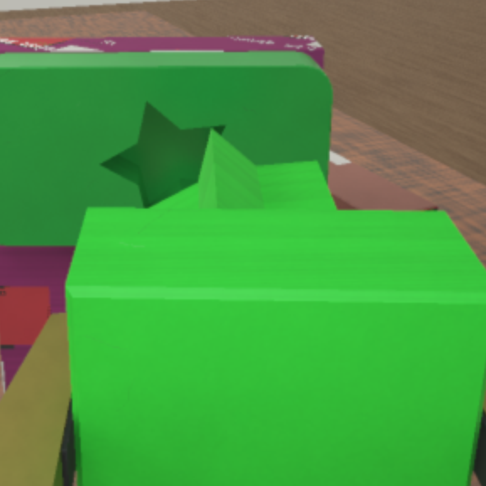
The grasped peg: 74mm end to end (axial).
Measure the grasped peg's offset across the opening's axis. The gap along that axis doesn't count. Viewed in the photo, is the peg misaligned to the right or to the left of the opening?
Right
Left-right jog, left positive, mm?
17 mm
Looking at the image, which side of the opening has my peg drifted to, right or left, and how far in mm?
Right, 17 mm
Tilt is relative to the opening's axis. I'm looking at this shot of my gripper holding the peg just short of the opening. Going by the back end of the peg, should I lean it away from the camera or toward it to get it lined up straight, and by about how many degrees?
Toward the camera, 2°
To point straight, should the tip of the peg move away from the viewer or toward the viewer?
away
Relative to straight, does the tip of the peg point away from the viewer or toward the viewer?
toward
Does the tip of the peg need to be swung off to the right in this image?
No.
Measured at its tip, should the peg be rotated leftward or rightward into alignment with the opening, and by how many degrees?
Leftward, 2°
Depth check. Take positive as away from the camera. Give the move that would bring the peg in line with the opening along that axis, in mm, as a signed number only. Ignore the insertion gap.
+9
